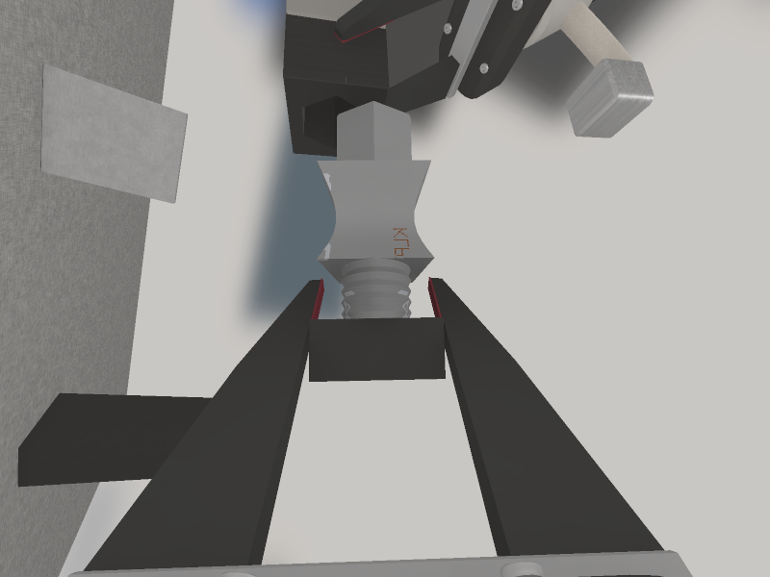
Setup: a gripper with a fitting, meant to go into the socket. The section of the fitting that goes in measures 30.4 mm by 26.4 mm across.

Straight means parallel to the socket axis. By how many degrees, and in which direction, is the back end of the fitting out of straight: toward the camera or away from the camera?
9.5°, away from the camera
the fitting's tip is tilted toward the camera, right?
yes
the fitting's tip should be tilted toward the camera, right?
no
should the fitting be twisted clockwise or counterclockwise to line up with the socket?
clockwise
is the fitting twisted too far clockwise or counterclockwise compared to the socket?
counterclockwise
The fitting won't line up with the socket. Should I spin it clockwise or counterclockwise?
Spin it 9.0° clockwise.
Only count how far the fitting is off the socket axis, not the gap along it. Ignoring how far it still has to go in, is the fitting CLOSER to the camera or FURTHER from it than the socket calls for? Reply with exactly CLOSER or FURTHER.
CLOSER
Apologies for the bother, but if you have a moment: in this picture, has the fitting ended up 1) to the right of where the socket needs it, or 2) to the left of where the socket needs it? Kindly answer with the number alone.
1
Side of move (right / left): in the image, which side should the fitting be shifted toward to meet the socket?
Left
